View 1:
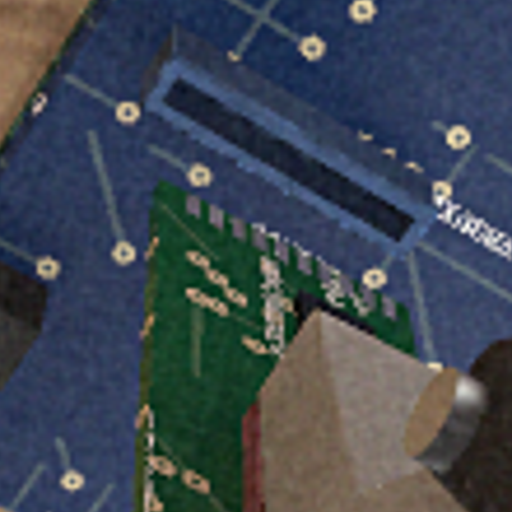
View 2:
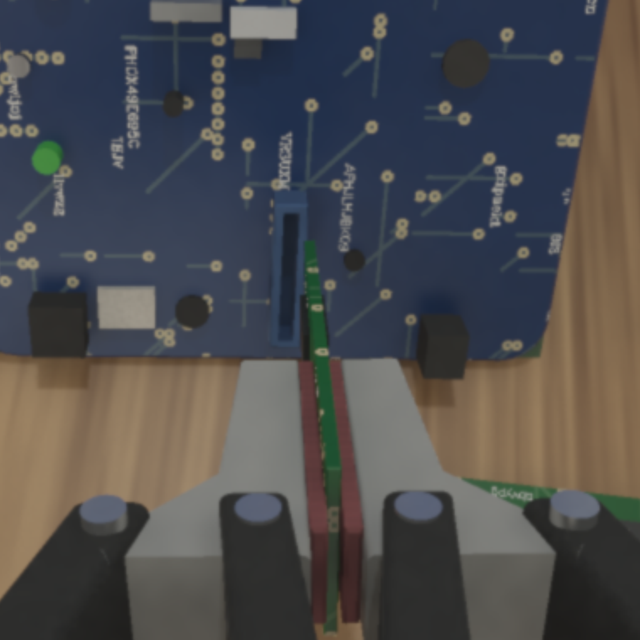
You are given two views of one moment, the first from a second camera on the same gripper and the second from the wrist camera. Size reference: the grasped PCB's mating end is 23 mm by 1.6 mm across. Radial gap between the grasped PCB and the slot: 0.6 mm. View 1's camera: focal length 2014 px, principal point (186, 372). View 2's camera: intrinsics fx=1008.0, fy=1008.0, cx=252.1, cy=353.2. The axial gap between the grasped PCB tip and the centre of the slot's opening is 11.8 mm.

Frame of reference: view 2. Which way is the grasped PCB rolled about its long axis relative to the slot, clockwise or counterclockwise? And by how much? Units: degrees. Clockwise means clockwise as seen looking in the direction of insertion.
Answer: 2.6° counterclockwise

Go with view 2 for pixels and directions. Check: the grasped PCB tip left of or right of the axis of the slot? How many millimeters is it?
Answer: 2.7 mm right

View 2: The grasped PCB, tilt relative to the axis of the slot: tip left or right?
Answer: right

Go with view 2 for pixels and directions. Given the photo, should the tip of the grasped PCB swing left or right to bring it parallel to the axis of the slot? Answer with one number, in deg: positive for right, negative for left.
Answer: -1.9
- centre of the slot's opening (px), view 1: (290, 161)
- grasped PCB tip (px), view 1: (281, 250)
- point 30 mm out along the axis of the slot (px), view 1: (295, 331)
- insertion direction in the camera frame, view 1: [0.03, -0.50, 0.87]
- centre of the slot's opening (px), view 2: (288, 279)
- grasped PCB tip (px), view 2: (308, 306)
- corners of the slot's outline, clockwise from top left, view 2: (283, 213), (299, 213), (293, 341), (277, 341)
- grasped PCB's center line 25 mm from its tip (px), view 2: (316, 384)
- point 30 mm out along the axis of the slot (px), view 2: (300, 365)
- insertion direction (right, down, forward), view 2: [-0.03, -0.48, 0.88]
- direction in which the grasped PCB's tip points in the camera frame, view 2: [0.01, -0.48, 0.88]
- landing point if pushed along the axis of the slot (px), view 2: (303, 276)
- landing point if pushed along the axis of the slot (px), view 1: (280, 188)
